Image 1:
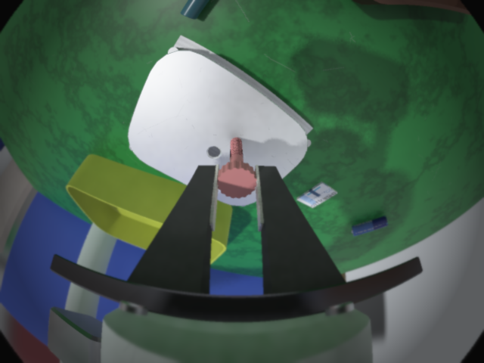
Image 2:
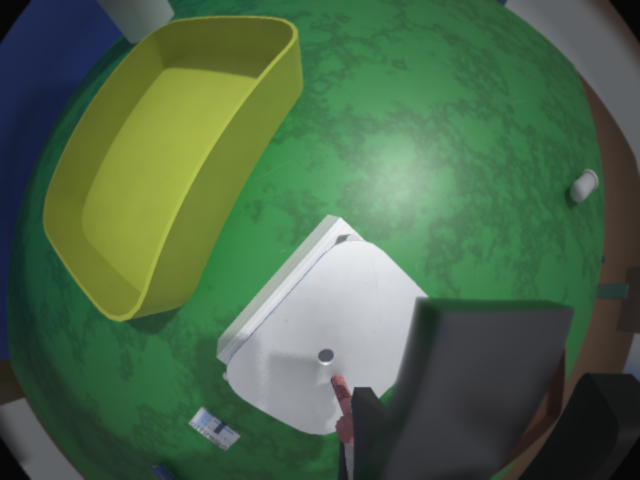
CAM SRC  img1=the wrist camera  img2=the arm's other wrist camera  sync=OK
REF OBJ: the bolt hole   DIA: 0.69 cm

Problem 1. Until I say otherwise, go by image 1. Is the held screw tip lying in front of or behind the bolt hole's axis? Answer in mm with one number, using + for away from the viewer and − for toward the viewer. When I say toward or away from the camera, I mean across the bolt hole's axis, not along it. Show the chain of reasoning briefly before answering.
Image 1: leading end at (236, 142), bolt hole at (213, 152)
Image 2: leading end at (336, 379), bolt hole at (326, 356)
Let g be the gap along the axis, d the offset away from image 1's camera, and s the offset to the right in image 1
s ≈ 10.8 mm
In image 1 it looks -7.7 mm out along the axis: 0.53 g + 0.84 d - 0.09 s = -7.7
In image 2 it looks 11.7 mm out along the axis: 0.52 g - 0.46 d + 0.72 s = 11.7
Solving: g = 0.3 mm, d = -8.2 mm
=> -8.2
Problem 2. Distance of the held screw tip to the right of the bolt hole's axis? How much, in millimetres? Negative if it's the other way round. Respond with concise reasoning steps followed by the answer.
Leading end at (236, 142), bolt hole at (213, 152)
Gap along the axis ≈ 0.2 mm
Pushed straight in, it lands at (236, 142)
Its miss has a component of 20.6 px to the right
Scale that way ≈ 1.91 px/mm
Offset = 20.6 / 1.91 = 10.8 mm
=> 10.8
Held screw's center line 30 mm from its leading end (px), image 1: (236, 178)
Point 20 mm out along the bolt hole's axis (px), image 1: (208, 176)
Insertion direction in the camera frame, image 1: [-0.01, -0.65, 0.76]
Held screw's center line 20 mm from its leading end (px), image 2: (348, 407)
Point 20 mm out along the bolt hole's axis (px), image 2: (335, 383)
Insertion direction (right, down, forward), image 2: [-0.14, -0.02, 0.99]
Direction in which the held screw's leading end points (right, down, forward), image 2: [-0.16, -0.04, 0.99]
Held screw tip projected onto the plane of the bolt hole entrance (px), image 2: (336, 379)
